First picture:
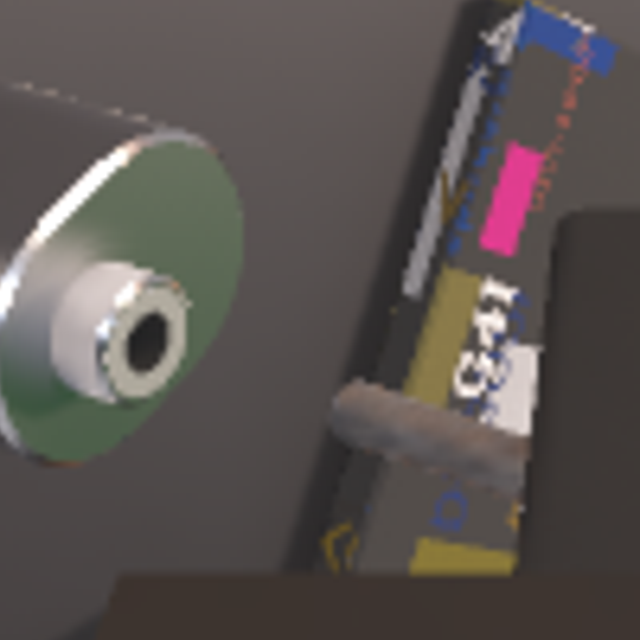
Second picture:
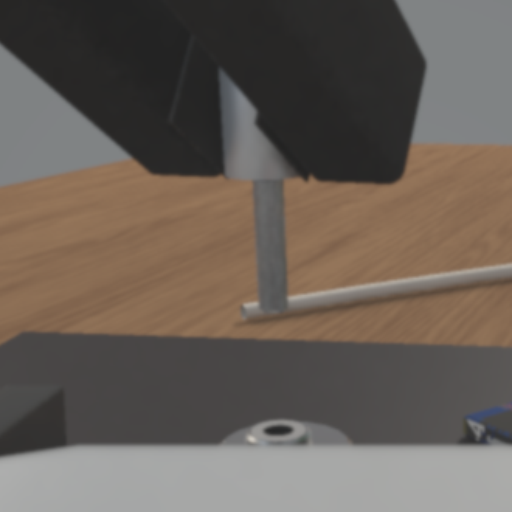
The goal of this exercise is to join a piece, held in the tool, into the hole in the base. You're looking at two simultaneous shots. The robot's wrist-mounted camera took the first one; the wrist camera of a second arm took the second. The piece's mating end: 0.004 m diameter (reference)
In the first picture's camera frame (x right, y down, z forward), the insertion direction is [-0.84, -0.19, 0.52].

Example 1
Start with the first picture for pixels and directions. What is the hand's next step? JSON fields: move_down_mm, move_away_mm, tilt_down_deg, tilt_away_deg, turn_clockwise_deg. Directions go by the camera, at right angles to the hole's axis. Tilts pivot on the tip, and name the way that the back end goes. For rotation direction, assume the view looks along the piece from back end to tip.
{"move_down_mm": 0.0, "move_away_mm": -0.1, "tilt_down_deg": 0, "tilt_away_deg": 0, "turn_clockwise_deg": 0}
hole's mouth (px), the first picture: (147, 342)
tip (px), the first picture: (344, 408)
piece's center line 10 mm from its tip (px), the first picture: (468, 450)
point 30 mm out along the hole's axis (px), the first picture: (504, 463)
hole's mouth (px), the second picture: (278, 430)
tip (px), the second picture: (273, 310)
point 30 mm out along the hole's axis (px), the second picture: (268, 214)
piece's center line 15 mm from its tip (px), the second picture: (268, 198)
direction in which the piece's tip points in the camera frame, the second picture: [0.02, 0.95, 0.32]
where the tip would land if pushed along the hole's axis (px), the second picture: (278, 430)
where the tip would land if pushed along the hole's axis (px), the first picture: (148, 342)
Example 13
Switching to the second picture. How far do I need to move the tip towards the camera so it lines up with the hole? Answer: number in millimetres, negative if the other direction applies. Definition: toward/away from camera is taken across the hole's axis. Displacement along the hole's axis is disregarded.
0.1
